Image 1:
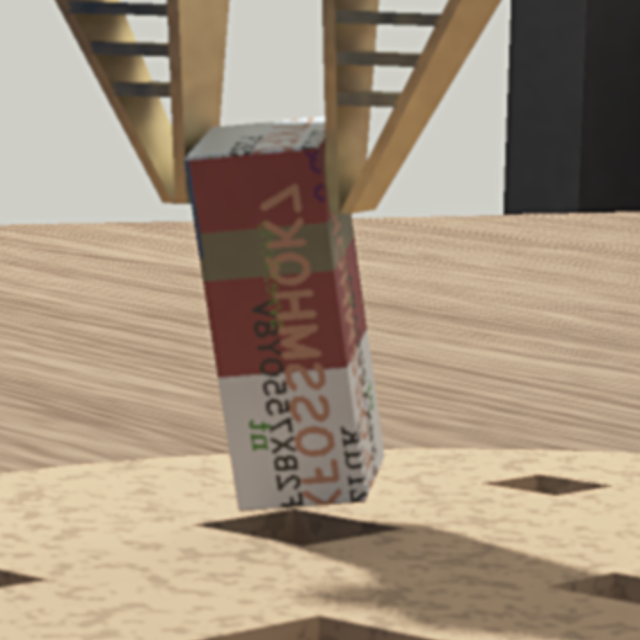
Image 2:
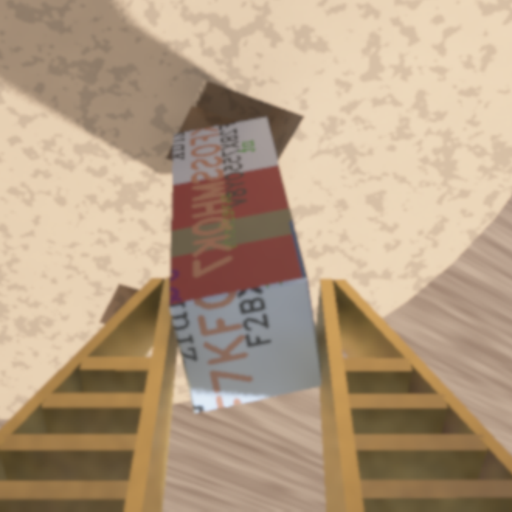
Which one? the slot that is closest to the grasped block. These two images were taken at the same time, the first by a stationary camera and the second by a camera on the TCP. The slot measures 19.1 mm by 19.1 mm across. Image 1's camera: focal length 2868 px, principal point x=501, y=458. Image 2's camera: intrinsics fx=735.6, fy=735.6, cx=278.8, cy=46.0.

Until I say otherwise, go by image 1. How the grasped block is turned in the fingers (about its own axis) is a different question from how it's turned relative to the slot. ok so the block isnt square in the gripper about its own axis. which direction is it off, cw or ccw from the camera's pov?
ccw
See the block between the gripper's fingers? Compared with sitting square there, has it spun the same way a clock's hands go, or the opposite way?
It has spun the opposite way to a clock's hands, by 10°.
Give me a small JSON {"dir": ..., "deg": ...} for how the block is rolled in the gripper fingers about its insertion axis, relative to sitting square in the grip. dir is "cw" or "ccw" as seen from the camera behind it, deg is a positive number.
{"dir": "ccw", "deg": 10}
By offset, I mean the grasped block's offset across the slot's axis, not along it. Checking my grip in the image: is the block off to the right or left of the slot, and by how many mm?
Right, 1.6 mm
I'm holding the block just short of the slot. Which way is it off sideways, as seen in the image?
Right.
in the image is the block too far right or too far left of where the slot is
too far right
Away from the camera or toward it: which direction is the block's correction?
Toward the camera.
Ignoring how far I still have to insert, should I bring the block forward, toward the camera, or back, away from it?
I should bring it forward.
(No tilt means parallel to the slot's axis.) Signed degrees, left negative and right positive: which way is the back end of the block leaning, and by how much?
-9°
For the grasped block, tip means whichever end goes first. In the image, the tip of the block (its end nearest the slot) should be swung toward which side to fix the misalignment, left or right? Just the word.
left
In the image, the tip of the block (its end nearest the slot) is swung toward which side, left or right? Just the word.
right
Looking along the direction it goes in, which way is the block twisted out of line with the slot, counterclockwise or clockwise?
It's twisted 32° counterclockwise out of line.
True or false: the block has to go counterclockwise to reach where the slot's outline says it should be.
False.
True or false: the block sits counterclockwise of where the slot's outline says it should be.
True.
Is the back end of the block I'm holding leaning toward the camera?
Yes.
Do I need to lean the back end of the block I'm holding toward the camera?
No.
